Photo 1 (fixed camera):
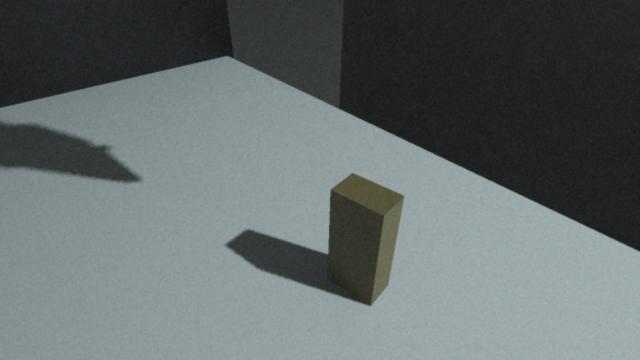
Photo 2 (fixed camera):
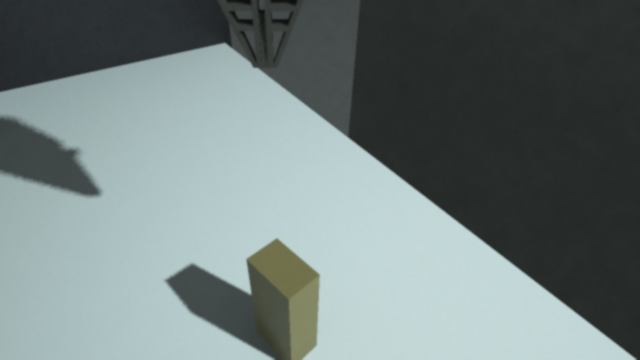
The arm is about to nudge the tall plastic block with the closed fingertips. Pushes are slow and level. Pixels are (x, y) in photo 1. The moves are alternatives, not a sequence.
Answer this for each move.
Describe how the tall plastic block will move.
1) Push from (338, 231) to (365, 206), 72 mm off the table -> It starts to tip over.
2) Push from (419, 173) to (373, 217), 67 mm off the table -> It starts to tip over.
